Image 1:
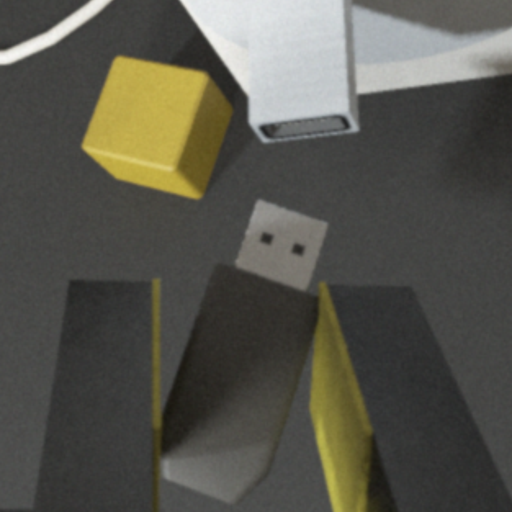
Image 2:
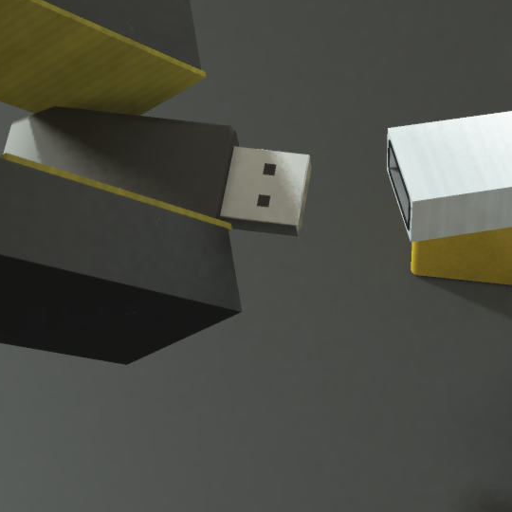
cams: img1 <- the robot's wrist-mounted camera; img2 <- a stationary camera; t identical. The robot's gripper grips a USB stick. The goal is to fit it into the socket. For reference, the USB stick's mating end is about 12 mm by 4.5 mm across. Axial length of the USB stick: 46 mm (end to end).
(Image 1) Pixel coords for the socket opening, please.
(304, 127)

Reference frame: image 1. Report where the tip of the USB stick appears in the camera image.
(292, 214)

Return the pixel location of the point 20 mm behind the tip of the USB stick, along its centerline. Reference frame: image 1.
(253, 329)

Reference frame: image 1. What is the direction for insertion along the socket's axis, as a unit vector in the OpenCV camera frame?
[0.03, -0.93, 0.36]

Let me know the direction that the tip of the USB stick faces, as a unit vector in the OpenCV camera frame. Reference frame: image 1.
[0.35, -0.91, 0.23]

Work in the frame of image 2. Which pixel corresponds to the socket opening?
(399, 184)

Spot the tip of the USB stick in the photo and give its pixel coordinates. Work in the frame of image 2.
(304, 195)

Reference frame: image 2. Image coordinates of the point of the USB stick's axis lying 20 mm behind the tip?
(175, 180)

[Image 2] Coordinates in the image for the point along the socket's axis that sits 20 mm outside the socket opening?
(267, 203)

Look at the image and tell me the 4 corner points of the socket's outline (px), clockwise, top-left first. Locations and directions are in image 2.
(390, 145), (408, 201), (408, 224), (389, 168)

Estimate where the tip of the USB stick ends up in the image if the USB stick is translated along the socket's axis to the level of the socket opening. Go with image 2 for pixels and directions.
(393, 182)

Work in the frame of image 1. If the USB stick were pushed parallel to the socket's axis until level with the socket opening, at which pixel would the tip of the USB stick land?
(289, 135)

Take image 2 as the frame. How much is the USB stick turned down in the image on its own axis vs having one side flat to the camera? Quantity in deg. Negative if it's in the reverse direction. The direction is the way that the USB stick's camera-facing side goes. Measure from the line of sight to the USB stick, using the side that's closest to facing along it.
-24

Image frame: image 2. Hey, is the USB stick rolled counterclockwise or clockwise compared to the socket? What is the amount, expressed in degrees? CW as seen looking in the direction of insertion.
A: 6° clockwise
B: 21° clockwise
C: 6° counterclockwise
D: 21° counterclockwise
B

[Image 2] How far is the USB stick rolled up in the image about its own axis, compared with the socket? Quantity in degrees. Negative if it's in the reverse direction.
-21

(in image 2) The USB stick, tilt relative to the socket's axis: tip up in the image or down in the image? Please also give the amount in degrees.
15° down

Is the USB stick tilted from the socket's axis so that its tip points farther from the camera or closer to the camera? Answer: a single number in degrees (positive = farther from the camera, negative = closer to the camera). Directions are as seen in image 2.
-14

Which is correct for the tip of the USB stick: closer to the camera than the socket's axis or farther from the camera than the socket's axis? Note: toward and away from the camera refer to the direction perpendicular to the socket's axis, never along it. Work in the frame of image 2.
Farther

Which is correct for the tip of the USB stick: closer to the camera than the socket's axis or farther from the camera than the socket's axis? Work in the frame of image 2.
Farther
